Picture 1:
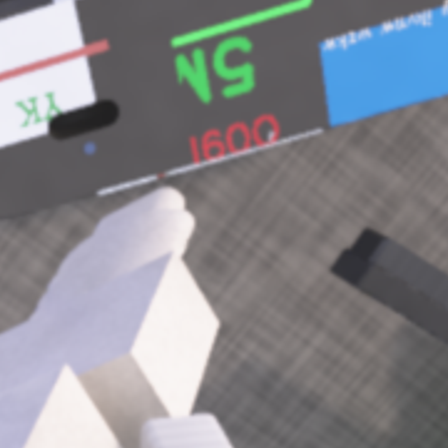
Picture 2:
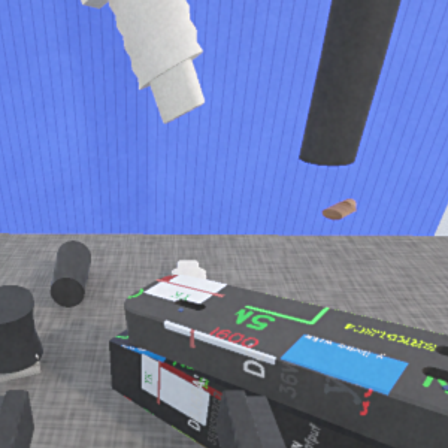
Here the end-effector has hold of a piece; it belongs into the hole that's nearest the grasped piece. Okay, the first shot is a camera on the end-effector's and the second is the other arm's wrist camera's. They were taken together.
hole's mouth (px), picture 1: (83, 119)
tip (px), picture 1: (140, 216)
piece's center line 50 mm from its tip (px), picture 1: (48, 399)
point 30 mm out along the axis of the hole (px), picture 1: (101, 159)
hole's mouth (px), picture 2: (189, 304)
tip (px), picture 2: (183, 113)
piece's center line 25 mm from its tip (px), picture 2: (152, 19)
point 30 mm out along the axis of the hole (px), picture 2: (185, 225)
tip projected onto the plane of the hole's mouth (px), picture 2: (192, 305)
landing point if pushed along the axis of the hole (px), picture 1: (91, 119)
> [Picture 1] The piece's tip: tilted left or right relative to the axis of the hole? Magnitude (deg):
right, 19°
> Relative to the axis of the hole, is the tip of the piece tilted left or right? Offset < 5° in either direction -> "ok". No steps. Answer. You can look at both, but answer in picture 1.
right
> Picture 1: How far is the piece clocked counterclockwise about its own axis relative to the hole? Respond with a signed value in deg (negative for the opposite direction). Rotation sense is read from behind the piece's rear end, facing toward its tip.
18
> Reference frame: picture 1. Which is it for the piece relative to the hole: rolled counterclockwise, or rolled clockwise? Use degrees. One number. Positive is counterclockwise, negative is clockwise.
18
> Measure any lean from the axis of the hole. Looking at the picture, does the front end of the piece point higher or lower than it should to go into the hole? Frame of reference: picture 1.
higher
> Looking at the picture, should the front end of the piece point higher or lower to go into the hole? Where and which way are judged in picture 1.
lower
